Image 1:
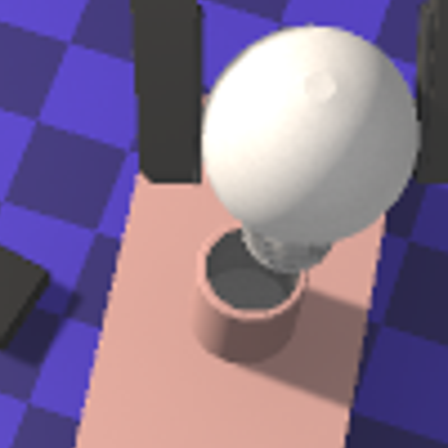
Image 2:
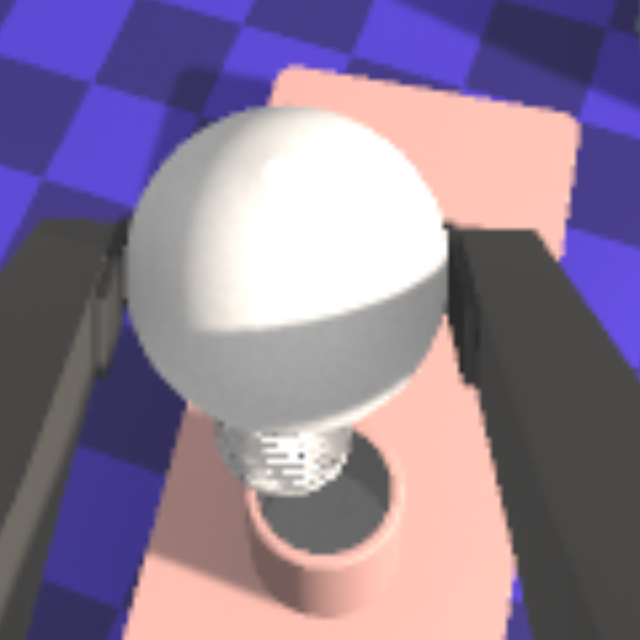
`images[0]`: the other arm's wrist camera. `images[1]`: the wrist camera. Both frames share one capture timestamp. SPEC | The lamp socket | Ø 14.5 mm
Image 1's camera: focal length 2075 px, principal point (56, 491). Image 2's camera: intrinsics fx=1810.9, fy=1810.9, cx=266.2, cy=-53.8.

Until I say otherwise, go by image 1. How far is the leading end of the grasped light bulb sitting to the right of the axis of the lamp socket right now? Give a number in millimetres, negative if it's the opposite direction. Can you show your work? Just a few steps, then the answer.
Lower end at (288, 231), lamp socket at (252, 269)
Gap along the axis ≈ 12.9 mm
Pushed straight in, it lands at (278, 271)
Its miss has a component of 25.6 px to the right
Scale that way ≈ 6.58 px/mm
Offset = 25.6 / 6.58 = 3.9 mm
Answer: +3.9
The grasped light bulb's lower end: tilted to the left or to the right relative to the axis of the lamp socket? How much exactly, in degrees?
right, 1°
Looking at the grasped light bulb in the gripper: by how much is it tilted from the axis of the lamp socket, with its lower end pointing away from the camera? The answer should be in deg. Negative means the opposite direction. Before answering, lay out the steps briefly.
If it were straight, the grasped light bulb would be seen about 29° from end-on
It's seen about 24° from end-on
Its back end leans 29 - 24 = 5° nearer to the camera, so its lower end points further from the camera
Answer: +5
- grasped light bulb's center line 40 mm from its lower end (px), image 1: (315, 105)
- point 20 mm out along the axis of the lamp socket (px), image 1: (267, 205)
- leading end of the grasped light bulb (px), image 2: (283, 435)
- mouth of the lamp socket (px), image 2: (323, 487)
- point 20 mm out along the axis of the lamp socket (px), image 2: (321, 409)
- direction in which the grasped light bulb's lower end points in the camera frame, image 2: [0.00, 0.68, 0.74]
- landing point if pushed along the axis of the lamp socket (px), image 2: (287, 484)
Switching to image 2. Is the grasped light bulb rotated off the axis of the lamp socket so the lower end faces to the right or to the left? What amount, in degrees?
left, 2°
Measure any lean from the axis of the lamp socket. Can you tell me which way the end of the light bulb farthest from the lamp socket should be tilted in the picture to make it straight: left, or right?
Left
